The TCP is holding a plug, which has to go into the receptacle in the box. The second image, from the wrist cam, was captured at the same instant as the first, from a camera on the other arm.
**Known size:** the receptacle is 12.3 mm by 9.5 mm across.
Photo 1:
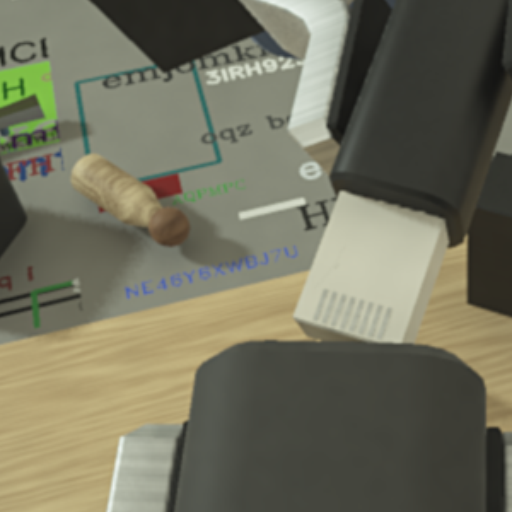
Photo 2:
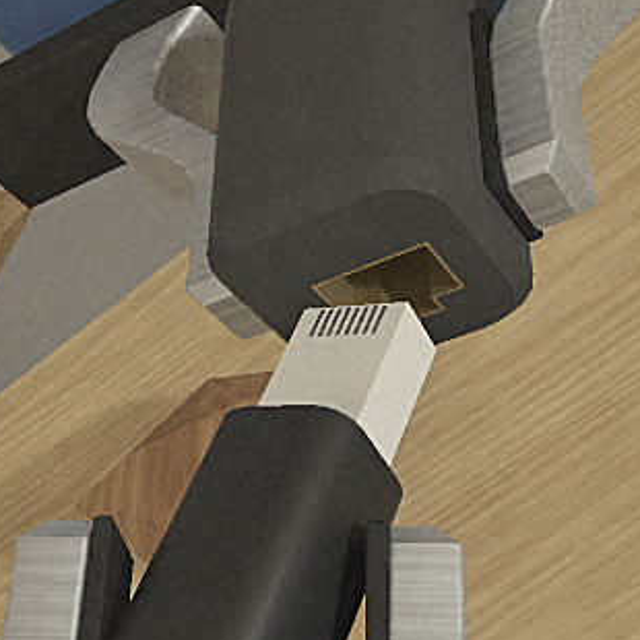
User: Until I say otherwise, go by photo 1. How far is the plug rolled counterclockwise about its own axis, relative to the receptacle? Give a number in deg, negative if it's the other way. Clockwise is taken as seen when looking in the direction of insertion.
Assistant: -3
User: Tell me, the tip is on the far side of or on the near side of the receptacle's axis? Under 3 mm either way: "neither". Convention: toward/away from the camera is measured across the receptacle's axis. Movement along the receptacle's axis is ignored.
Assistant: neither
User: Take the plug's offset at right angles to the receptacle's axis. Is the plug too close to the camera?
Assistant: Yes.
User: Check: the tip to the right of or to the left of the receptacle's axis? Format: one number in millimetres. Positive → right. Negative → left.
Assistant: 1
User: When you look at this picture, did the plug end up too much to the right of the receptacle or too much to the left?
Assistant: right
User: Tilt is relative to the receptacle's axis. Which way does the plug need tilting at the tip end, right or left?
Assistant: Right
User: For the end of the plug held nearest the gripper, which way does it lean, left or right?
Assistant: right
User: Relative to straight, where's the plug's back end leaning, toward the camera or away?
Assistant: It's leaning toward the camera.
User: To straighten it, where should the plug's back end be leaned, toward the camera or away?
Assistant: It should be leaned away from the camera.
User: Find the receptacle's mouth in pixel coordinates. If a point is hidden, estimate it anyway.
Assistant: (334, 393)
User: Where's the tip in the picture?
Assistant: (350, 343)
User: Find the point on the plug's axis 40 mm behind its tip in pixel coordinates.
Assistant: (466, 21)
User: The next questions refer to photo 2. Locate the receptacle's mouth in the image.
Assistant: (387, 286)
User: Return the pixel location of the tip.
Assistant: (370, 327)
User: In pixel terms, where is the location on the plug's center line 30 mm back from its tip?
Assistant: (250, 597)
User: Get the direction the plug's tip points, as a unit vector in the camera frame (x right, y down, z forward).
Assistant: [0.34, -0.76, 0.55]
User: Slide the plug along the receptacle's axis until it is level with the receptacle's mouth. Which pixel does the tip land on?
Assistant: (370, 284)
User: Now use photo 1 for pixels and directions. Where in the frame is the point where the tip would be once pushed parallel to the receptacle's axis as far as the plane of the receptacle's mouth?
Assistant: (346, 389)
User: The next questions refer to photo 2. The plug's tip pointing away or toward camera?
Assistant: away
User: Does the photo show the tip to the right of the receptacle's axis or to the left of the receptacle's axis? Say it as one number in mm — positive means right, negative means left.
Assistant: -2
